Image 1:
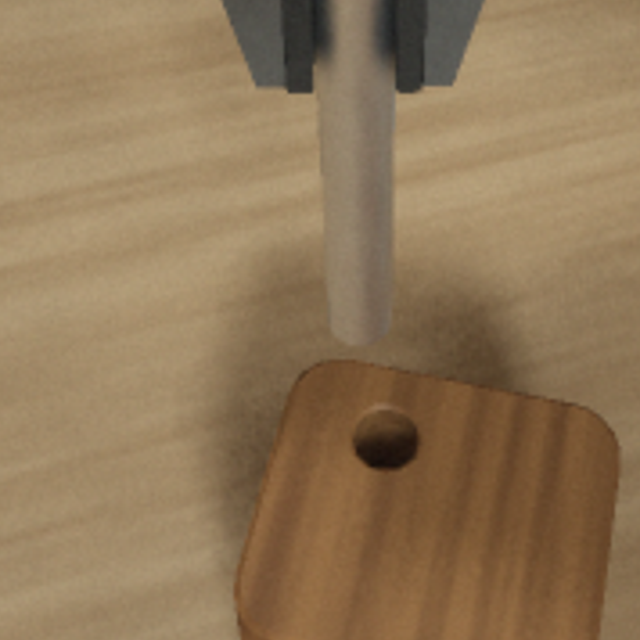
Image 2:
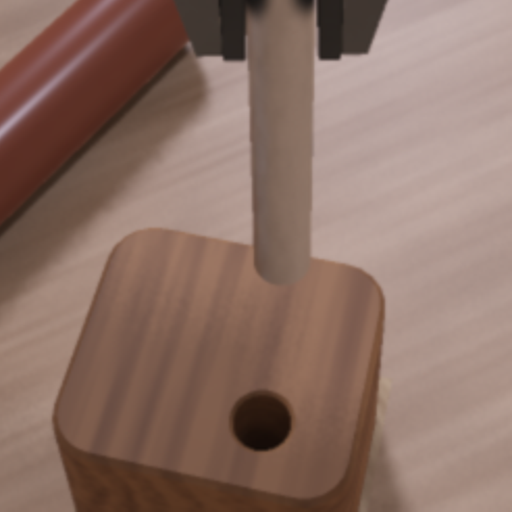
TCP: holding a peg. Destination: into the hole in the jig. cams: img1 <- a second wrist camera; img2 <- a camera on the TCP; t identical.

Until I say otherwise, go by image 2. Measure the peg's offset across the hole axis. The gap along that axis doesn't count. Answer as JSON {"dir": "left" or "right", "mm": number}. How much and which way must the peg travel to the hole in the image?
{"dir": "left", "mm": 3.1}

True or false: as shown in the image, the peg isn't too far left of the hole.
True

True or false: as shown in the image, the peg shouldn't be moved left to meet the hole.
False

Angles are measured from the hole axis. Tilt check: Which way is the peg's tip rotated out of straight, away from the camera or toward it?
The tip is rotated 2° toward the camera.

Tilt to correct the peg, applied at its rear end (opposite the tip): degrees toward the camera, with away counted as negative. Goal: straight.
2°

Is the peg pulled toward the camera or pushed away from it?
pushed

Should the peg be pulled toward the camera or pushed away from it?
pulled
